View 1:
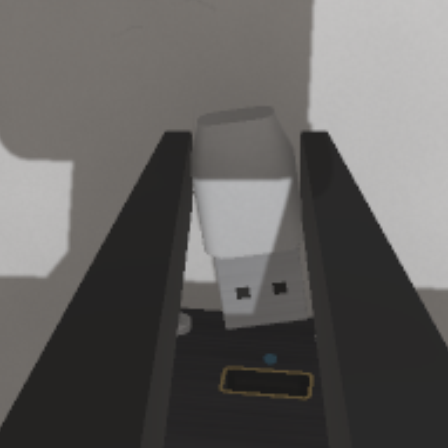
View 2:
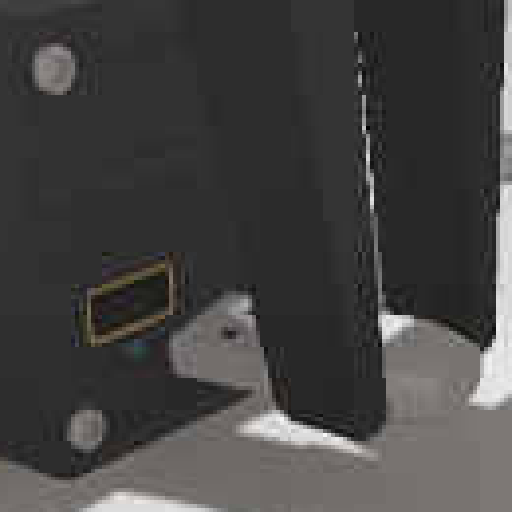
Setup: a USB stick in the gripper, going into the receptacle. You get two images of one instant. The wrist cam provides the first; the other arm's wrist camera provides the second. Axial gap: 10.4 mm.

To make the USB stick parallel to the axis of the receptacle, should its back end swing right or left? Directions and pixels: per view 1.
Right

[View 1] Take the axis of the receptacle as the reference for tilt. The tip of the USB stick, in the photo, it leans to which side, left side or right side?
right

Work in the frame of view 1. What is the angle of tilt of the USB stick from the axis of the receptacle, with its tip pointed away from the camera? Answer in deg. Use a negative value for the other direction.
-1

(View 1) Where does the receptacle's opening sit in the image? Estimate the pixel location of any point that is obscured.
(266, 382)

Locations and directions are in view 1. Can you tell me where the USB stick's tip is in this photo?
(266, 316)

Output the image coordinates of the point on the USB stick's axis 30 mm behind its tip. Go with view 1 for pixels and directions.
(237, 125)

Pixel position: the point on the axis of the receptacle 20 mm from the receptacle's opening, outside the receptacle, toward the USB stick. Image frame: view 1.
(267, 263)

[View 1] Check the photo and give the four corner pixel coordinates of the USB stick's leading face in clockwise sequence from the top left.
(226, 313), (306, 303), (308, 320), (225, 330)

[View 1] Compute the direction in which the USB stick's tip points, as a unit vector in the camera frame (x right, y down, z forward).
[0.14, 0.95, 0.28]

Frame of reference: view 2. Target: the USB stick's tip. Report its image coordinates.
(201, 332)

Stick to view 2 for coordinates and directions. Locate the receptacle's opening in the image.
(131, 303)

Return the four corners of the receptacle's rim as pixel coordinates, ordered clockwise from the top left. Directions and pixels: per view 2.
(88, 296), (168, 266), (171, 309), (92, 340)

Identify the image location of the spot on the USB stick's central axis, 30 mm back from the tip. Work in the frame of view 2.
(446, 381)

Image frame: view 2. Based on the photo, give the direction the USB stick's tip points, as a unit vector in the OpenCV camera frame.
[-0.86, -0.23, 0.46]

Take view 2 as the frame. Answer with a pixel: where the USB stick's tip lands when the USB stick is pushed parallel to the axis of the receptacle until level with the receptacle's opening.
(133, 313)

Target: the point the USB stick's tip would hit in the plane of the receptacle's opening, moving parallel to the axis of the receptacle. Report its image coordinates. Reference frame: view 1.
(266, 376)
